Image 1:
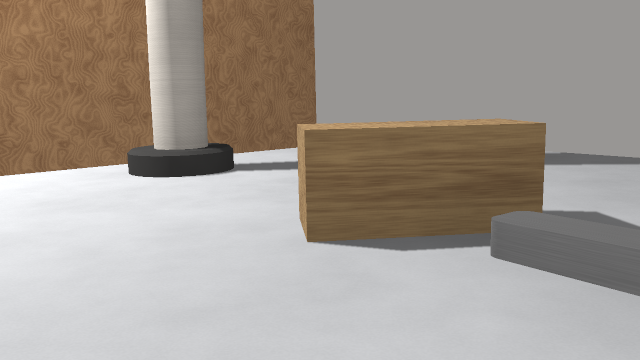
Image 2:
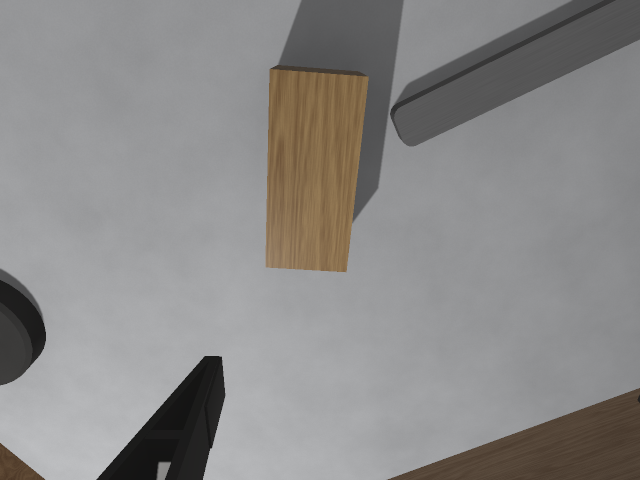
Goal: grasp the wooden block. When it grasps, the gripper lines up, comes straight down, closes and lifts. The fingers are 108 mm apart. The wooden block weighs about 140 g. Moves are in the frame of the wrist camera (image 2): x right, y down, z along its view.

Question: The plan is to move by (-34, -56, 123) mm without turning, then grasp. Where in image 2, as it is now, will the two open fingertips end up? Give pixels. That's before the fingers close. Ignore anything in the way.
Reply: (213, 200) and (411, 204)

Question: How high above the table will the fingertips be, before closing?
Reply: 44 mm

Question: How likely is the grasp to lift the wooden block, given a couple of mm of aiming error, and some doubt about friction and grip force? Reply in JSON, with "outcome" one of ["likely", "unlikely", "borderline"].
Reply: {"outcome": "likely"}
